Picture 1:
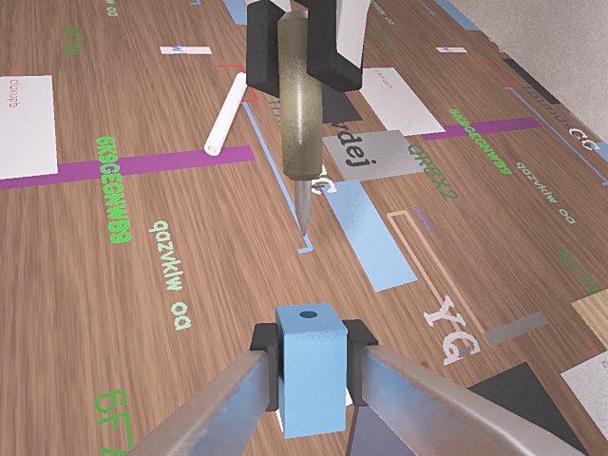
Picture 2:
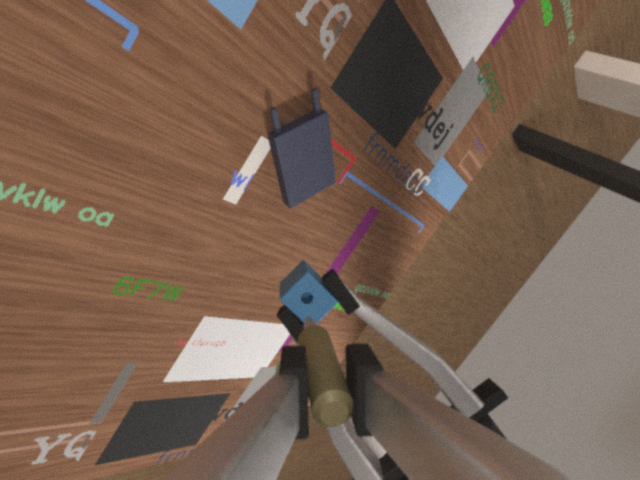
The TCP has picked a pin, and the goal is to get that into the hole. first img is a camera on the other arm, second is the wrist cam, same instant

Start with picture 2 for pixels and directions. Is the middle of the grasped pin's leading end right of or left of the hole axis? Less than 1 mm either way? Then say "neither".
left

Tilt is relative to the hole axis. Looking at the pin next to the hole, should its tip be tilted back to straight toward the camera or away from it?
Its tip should be tilted back away from the camera.

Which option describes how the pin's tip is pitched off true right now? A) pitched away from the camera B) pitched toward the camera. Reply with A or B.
B

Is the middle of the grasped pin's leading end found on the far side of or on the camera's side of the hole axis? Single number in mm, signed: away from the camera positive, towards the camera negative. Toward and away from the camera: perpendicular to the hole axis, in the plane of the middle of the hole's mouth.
0.4
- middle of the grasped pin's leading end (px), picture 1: (303, 236)
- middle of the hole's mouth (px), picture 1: (308, 314)
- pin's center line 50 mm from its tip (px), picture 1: (300, 56)
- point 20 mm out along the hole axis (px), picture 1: (309, 252)
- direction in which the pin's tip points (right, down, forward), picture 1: [0.02, 0.95, 0.30]
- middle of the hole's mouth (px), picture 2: (306, 298)
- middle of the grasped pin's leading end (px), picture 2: (307, 316)
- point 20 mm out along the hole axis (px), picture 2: (310, 311)
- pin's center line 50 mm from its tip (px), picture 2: (328, 390)
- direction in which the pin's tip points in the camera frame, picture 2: [-0.15, -0.24, 0.96]
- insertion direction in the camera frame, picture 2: [-0.10, -0.13, 0.99]
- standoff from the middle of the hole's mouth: 25.2 mm
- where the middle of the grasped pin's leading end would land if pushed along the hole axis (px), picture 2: (303, 299)
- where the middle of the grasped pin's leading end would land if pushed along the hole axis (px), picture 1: (303, 314)

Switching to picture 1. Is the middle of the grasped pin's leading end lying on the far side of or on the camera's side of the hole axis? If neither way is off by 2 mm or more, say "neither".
neither

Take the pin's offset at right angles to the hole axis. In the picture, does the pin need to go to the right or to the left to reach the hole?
It needs to go to the right.

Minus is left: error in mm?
-1.6 mm
